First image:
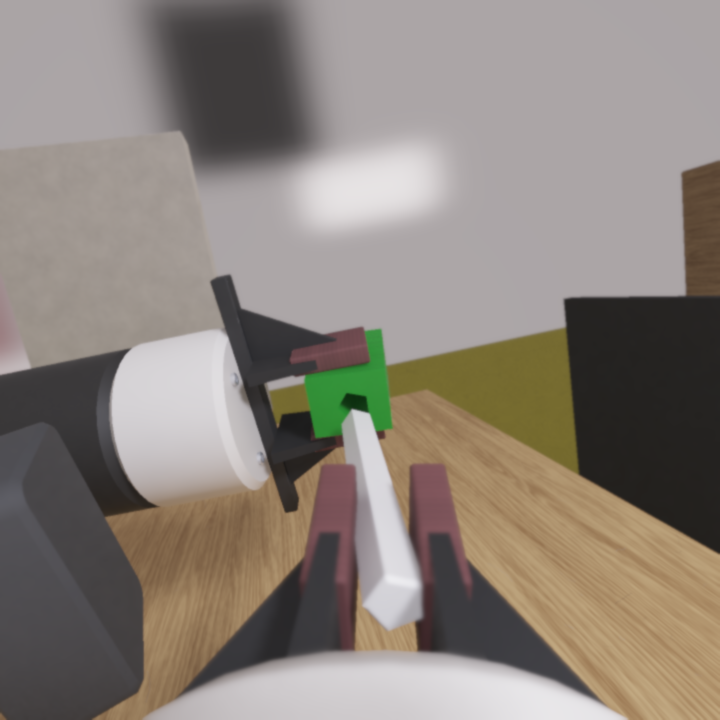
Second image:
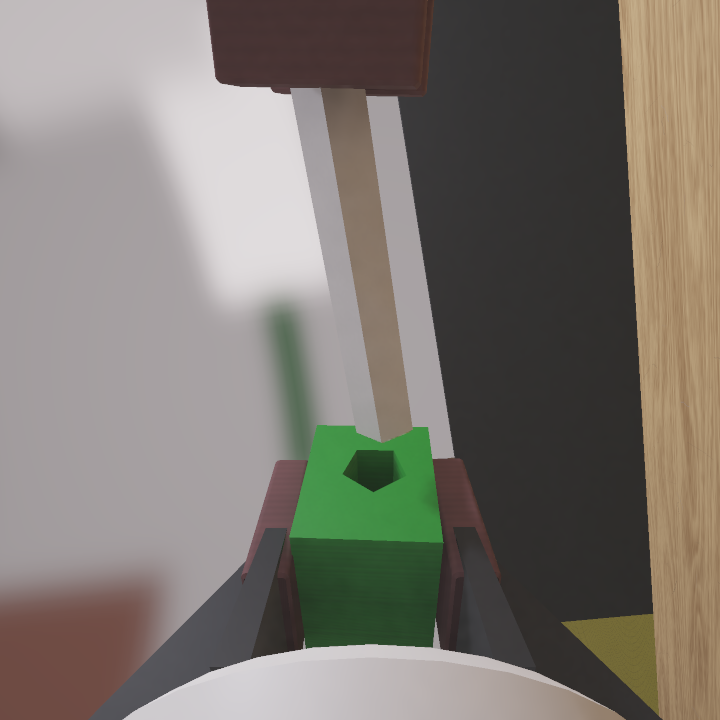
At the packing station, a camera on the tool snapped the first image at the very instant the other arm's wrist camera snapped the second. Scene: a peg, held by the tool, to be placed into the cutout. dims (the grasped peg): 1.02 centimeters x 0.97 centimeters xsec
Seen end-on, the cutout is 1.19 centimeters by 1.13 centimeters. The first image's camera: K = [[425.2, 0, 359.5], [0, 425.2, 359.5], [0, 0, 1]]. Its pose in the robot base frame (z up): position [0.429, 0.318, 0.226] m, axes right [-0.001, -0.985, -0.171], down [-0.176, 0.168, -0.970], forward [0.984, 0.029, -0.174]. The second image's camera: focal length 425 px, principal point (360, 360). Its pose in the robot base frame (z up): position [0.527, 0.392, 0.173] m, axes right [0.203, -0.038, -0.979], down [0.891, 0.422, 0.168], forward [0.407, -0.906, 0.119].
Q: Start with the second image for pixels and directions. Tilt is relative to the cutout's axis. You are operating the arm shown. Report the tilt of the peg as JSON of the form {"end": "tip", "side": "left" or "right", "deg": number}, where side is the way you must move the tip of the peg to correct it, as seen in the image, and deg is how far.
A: {"end": "tip", "side": "left", "deg": 8}

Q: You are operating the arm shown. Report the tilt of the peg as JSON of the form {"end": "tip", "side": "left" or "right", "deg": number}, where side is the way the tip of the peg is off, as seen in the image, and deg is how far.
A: {"end": "tip", "side": "right", "deg": 8}

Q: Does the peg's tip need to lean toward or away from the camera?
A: It needs to lean away from the camera.

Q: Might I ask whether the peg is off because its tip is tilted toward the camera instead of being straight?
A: Yes

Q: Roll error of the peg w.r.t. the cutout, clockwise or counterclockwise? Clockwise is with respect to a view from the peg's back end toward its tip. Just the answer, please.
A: Clockwise

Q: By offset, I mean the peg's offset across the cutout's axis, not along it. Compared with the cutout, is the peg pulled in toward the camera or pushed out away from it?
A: Pushed out

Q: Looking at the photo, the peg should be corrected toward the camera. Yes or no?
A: Yes

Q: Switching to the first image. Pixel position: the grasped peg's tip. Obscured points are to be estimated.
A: (357, 422)

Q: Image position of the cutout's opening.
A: (354, 406)

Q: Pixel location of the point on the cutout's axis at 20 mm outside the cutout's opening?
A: (351, 435)

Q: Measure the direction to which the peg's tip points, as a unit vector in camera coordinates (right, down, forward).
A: [-0.08, -0.20, 0.98]

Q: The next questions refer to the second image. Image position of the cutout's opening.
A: (374, 467)

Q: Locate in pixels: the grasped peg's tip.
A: (385, 429)

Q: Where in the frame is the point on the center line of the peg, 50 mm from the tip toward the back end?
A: (335, 122)

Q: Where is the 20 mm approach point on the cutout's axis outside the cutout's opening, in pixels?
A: (373, 376)

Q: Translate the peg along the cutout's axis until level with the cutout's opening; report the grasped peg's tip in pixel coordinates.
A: (385, 464)

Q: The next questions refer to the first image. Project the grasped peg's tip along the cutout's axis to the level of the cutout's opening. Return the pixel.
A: (357, 411)
